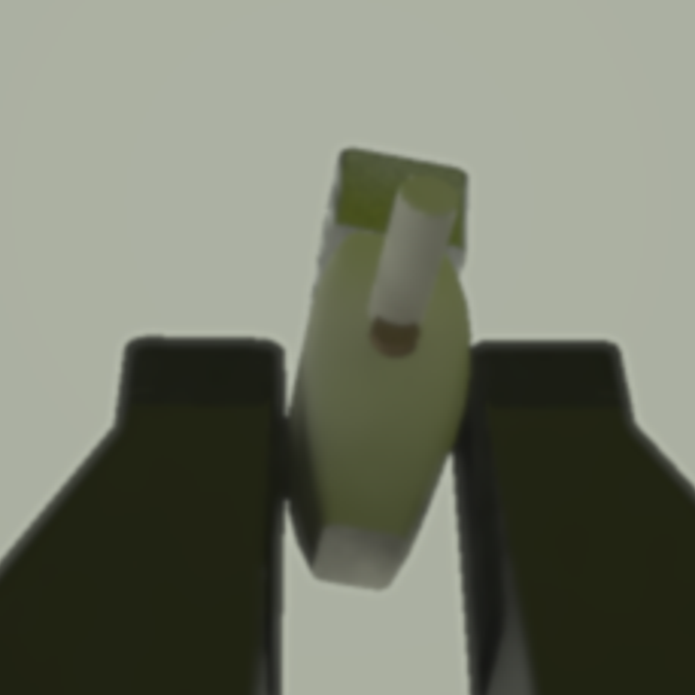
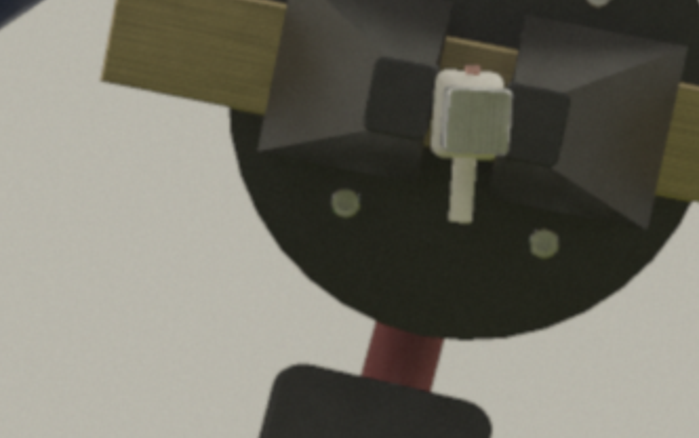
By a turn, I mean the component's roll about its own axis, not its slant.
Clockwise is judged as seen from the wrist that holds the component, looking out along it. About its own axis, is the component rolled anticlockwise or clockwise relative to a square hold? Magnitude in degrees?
clockwise, 8°
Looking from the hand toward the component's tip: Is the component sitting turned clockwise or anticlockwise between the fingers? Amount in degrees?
clockwise, 8°
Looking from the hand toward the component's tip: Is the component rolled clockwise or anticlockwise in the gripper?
clockwise
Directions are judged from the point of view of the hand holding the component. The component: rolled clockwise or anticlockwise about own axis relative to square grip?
clockwise
